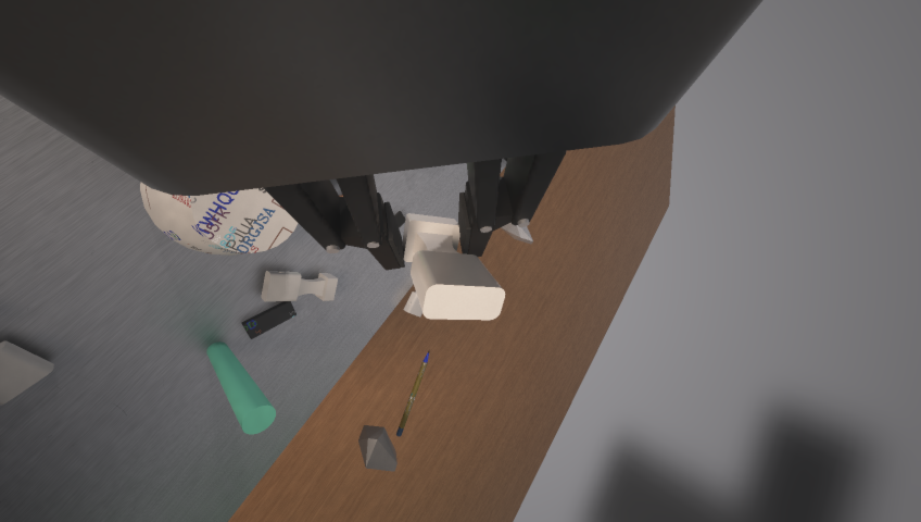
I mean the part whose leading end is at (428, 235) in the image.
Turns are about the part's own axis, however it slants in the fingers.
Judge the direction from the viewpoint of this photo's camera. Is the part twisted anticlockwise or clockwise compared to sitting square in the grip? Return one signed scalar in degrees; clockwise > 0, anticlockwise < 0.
17.7

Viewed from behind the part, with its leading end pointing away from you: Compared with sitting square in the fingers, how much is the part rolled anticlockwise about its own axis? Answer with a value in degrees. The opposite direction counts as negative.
-17.7

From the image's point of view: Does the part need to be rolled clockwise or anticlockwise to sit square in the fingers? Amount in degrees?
17.7 degrees anticlockwise
